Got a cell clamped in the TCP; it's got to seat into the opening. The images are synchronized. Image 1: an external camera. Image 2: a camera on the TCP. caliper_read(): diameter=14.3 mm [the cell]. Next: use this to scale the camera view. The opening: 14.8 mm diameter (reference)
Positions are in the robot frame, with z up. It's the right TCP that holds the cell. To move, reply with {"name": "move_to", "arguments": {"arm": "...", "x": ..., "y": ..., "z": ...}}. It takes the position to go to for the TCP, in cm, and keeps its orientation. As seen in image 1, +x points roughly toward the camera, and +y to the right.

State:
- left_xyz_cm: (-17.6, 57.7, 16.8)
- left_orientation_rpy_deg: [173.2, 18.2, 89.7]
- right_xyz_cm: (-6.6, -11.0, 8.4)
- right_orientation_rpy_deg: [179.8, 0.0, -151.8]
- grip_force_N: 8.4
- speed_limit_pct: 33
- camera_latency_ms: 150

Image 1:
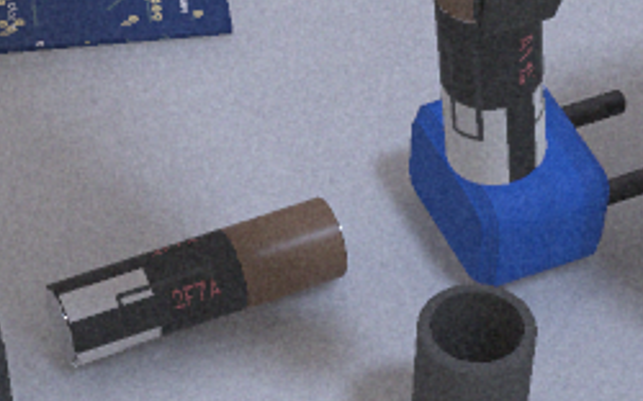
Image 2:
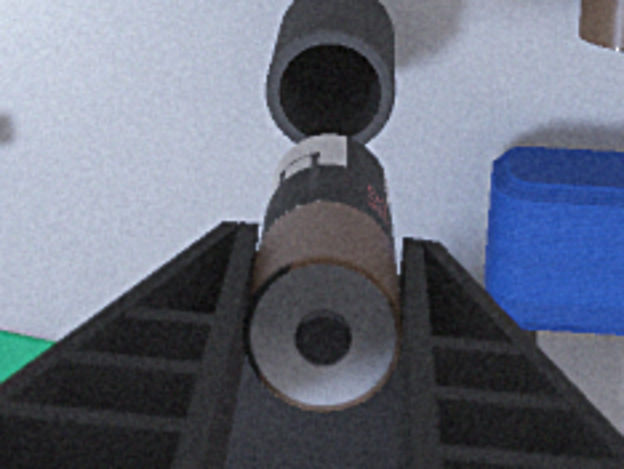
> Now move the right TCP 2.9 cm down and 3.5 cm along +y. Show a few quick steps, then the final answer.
Now at (-6.6, -11.0, 8.4)
Move by (0.0, 3.5, -2.9)
x: -6.6 + 0.0 = -6.6
y: -11.0 + 3.5 = -7.5
z: 8.4 - 2.9 = 5.5
Answer: {"name": "move_to", "arguments": {"arm": "right", "x": -6.6, "y": -7.5, "z": 5.5}}
